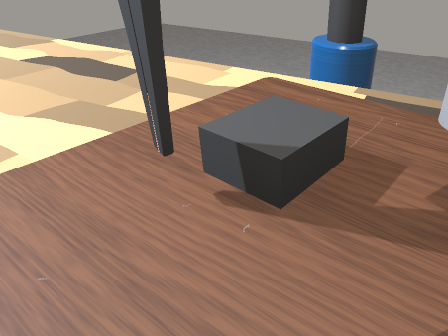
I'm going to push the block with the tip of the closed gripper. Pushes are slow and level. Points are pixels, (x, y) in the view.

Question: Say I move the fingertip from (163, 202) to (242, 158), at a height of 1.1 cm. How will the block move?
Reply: It slides, and turns clockwise by about 10° (seen from above).

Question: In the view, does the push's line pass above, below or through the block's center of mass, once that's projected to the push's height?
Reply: Above it

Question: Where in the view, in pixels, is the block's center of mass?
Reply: (276, 144)

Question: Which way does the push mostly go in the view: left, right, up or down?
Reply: right
